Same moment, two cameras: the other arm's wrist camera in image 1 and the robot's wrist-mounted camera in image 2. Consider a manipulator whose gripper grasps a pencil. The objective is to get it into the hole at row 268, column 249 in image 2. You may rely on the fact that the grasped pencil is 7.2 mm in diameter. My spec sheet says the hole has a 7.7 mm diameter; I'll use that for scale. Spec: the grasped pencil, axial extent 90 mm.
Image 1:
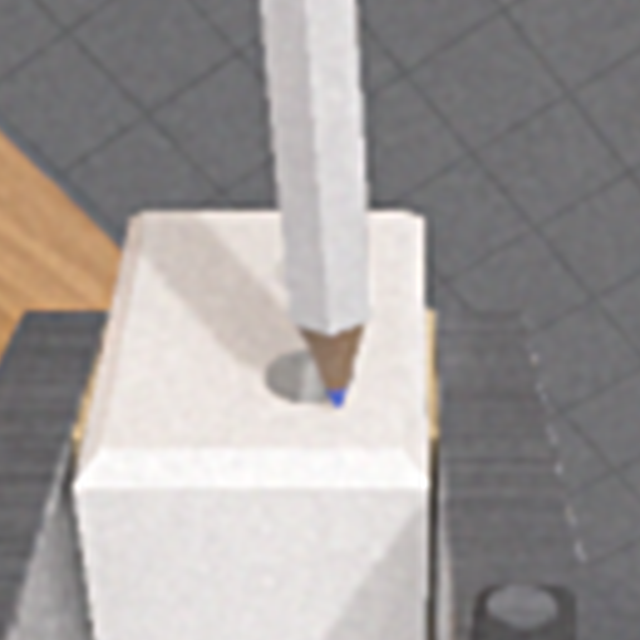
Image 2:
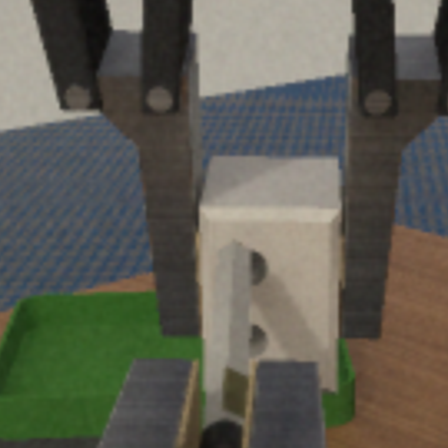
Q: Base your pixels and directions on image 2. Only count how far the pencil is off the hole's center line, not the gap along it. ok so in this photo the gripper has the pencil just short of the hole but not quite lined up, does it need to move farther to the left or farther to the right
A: farther to the right

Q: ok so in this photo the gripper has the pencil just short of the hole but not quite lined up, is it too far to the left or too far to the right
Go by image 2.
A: too far to the left

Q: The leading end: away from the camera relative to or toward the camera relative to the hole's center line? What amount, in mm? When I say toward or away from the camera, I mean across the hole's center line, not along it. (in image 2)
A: Toward, 5.6 mm

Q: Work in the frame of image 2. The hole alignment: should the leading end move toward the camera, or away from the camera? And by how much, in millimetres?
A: Away, 5.6 mm

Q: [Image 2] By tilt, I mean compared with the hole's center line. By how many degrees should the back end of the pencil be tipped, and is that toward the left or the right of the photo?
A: 2.2°, toward the left.

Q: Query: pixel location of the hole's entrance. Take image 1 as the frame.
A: (309, 376)

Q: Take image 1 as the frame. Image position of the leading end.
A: (338, 406)

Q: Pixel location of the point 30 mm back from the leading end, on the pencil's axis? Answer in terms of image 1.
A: (313, 67)

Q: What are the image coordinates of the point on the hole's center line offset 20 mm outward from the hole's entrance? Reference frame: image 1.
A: (301, 166)

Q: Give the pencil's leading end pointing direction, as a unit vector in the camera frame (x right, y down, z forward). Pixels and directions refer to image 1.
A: [0.04, 0.79, 0.62]

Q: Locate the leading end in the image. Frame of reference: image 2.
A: (235, 241)

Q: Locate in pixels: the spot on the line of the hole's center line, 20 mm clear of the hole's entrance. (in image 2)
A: (244, 307)

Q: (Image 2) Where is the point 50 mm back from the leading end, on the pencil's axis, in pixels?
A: (230, 348)

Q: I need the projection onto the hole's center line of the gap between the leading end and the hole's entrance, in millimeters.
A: 1.4 mm

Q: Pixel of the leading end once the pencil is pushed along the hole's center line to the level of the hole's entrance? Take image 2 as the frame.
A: (235, 239)

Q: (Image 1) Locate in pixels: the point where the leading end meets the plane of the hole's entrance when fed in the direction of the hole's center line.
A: (338, 420)
